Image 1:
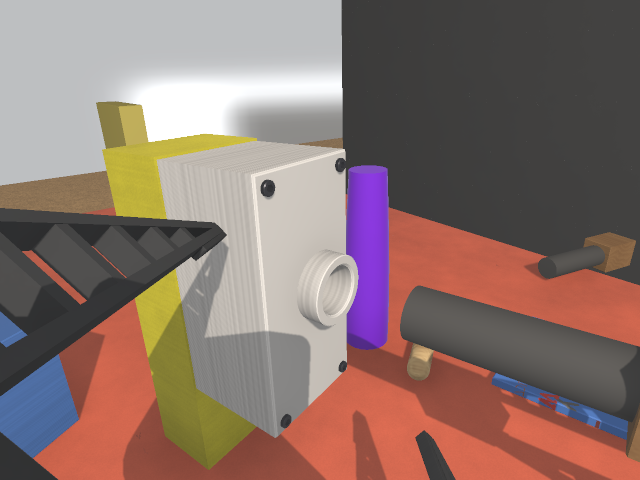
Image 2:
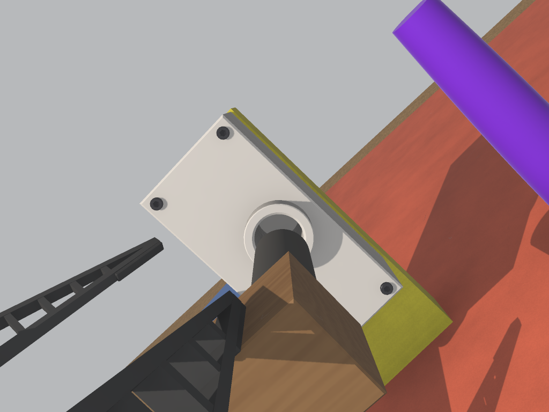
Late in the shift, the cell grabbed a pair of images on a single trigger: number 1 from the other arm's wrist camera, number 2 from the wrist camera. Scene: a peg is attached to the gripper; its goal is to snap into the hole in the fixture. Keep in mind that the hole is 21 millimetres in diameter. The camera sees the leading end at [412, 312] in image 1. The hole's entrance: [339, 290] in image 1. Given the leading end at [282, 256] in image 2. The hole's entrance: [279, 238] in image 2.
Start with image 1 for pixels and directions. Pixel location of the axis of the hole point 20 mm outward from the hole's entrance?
[382, 305]
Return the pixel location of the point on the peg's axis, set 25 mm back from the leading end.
[482, 335]
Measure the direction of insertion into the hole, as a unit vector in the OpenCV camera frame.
[-0.80, -0.20, 0.56]
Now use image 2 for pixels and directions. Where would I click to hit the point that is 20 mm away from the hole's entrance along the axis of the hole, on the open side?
[279, 250]
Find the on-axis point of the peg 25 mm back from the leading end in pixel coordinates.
[283, 275]
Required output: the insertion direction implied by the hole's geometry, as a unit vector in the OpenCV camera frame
[0.00, -0.18, 0.98]
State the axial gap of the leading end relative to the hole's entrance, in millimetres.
31.7
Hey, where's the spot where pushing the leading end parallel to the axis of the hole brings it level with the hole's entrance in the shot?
[281, 236]
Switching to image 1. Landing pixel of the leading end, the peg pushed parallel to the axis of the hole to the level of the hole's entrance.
[341, 289]
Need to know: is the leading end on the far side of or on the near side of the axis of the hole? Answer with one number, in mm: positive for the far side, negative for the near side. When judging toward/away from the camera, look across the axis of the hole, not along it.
1.1
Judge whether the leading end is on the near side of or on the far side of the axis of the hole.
Far side
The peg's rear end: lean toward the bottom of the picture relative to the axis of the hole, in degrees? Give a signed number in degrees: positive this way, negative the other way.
0
